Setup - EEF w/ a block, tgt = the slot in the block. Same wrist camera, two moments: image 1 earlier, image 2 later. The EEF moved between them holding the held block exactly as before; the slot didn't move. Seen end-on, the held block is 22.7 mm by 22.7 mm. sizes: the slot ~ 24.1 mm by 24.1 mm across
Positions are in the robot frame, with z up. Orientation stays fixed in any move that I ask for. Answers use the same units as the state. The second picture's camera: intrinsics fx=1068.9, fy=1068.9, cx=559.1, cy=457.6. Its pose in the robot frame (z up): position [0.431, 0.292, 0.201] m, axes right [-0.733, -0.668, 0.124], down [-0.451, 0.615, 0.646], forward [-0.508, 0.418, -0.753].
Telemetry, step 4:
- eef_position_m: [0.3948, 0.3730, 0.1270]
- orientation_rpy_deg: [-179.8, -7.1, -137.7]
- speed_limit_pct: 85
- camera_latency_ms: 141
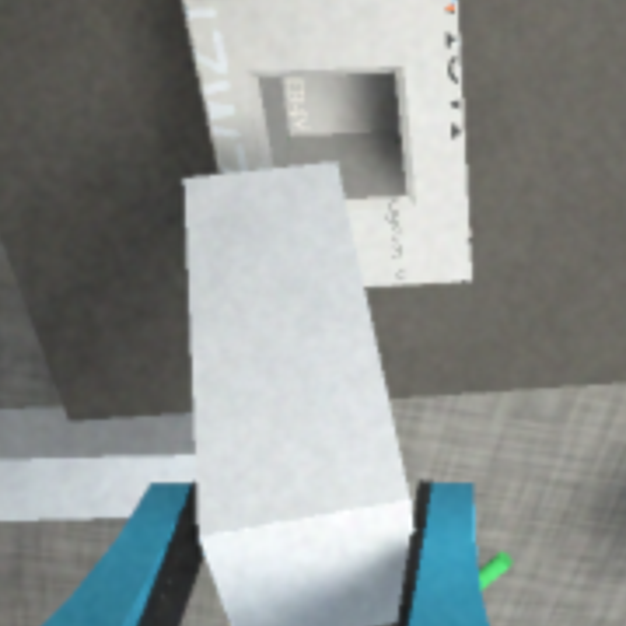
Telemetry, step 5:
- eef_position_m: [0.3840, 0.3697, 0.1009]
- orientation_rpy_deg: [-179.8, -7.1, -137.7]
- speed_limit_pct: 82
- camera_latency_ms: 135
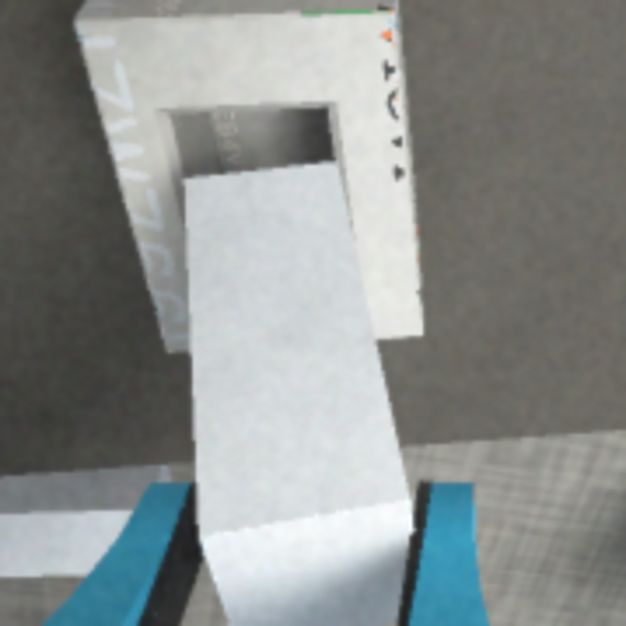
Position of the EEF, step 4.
[0.3948, 0.3730, 0.1270]
